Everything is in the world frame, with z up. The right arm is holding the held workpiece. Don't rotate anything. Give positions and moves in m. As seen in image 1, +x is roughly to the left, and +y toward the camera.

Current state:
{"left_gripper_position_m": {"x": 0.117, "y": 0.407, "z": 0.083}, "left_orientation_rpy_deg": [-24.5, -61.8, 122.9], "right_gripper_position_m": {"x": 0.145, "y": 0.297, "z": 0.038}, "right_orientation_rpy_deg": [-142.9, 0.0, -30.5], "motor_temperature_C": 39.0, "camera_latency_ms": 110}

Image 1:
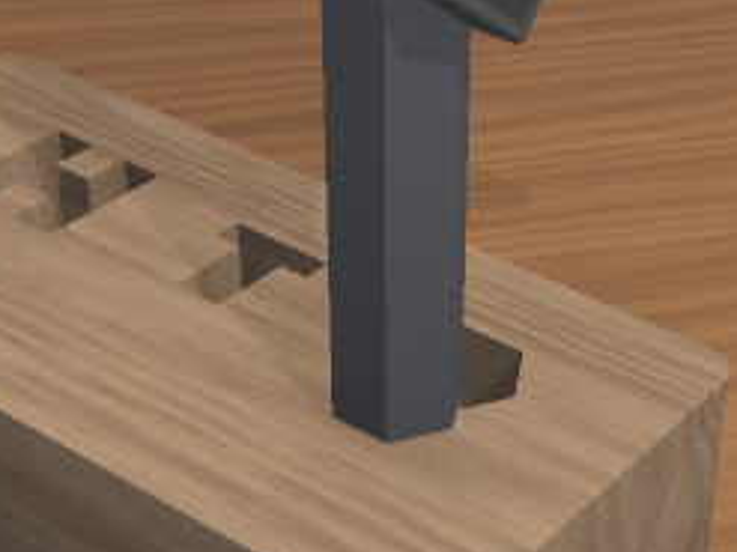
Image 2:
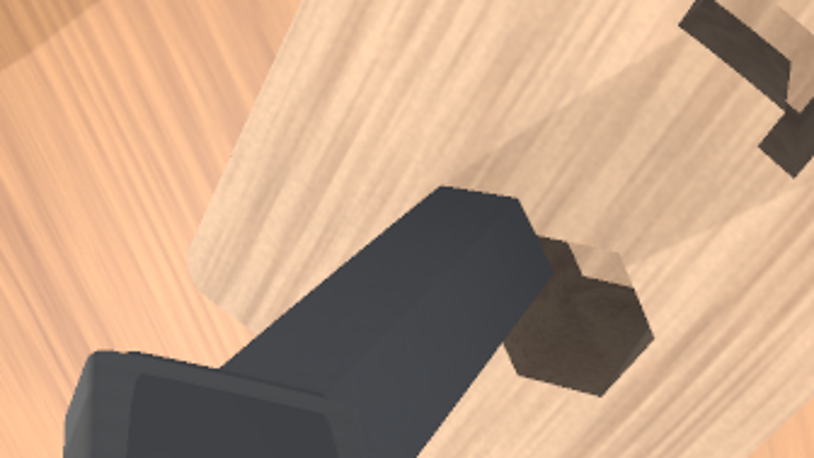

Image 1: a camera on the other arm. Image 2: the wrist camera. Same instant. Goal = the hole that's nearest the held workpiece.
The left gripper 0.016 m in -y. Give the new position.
{"x": 0.117, "y": 0.391, "z": 0.083}
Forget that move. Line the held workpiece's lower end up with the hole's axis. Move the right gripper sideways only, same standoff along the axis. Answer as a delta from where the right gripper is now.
{"x": -0.005, "y": -0.009, "z": 0.000}
